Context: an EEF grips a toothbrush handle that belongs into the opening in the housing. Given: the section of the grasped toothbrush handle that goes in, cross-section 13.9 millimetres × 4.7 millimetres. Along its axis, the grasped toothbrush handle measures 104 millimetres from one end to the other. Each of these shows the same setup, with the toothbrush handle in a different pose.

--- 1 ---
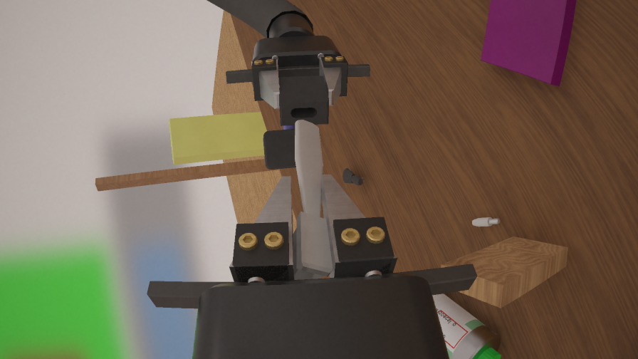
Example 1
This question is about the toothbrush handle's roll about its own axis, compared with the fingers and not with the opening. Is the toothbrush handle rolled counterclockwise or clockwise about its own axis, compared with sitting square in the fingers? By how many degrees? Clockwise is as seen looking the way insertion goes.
24 deg clockwise
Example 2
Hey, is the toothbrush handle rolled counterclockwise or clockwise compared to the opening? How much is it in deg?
24 deg clockwise
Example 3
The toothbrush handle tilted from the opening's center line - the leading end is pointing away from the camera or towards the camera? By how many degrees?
2 deg away
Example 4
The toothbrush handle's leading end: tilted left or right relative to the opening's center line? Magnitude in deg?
1 deg right

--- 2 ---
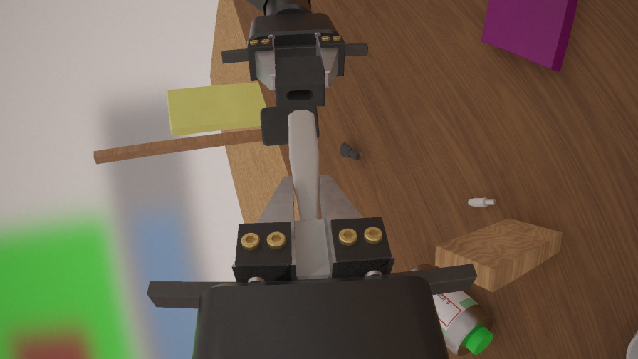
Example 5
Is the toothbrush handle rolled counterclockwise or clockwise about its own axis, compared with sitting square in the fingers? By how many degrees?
0 deg
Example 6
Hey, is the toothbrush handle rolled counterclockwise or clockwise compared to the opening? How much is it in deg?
0 deg
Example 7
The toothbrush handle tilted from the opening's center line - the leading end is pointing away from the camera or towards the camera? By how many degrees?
0 deg
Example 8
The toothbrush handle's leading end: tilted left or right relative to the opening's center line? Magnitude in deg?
0 deg

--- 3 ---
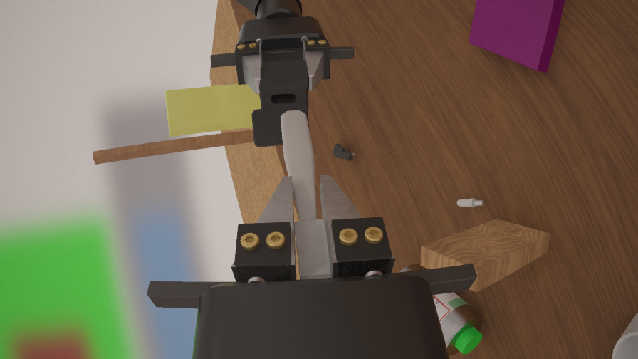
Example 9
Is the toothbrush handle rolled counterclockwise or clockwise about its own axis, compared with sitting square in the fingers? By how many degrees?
0 deg
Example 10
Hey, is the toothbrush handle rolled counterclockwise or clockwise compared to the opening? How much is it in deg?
0 deg
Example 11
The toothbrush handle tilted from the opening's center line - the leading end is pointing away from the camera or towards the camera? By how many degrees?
0 deg
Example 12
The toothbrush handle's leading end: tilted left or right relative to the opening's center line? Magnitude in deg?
3 deg left

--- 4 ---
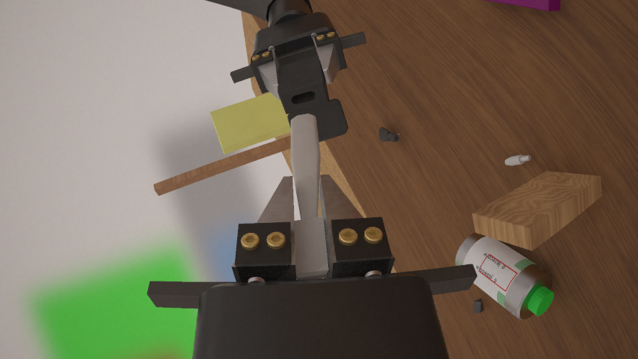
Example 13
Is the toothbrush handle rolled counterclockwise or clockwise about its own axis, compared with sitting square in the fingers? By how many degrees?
9 deg counterclockwise
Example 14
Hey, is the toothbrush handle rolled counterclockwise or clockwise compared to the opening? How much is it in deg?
7 deg clockwise
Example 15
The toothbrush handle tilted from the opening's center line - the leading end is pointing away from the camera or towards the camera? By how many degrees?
3 deg away
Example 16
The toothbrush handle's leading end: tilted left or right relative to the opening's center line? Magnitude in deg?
1 deg right

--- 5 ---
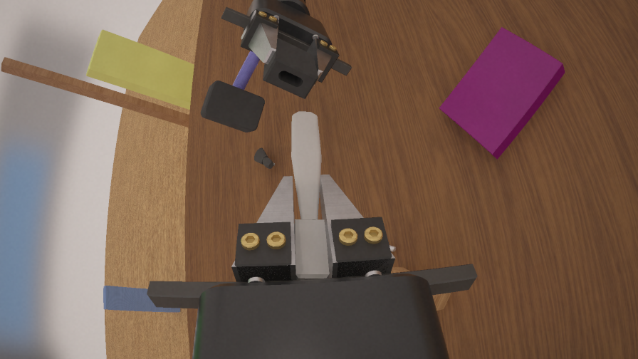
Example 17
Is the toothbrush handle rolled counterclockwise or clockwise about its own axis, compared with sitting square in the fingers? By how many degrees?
4 deg clockwise
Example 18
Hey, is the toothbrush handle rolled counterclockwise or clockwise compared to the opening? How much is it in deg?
26 deg counterclockwise
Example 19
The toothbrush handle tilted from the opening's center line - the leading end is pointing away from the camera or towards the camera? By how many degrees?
0 deg
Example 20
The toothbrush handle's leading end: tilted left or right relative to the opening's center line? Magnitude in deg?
2 deg right

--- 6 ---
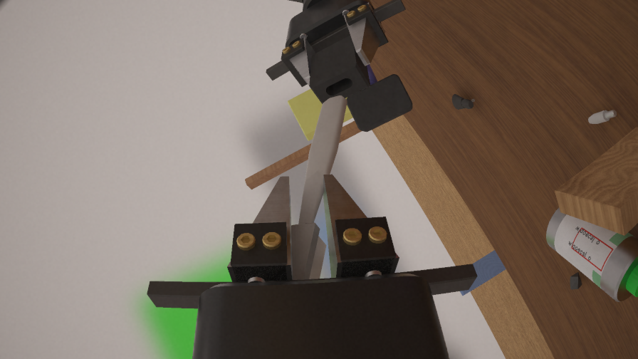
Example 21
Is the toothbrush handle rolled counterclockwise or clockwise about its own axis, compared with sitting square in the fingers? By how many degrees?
27 deg counterclockwise
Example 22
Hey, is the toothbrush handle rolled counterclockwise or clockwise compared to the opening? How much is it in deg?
6 deg clockwise
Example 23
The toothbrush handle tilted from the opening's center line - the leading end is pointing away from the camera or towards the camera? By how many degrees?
5 deg towards
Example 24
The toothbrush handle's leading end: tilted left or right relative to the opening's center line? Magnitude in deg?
9 deg right

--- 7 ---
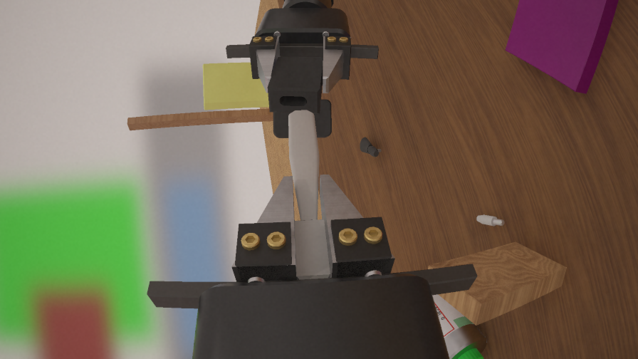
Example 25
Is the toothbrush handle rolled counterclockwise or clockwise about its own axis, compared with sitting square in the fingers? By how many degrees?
0 deg
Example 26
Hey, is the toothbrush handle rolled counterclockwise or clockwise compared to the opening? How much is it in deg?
0 deg
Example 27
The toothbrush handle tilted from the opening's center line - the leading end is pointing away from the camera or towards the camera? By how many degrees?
5 deg away
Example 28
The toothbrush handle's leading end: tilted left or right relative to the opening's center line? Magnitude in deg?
7 deg left

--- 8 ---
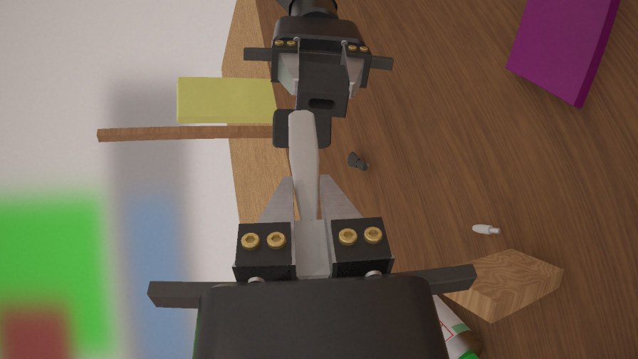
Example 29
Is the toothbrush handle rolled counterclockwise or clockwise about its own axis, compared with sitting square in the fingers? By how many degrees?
0 deg
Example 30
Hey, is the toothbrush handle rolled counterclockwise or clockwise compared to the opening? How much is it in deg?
5 deg counterclockwise
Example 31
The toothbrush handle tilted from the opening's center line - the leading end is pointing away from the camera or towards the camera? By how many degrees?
0 deg
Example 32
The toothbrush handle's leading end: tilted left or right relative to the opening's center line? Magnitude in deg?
4 deg left
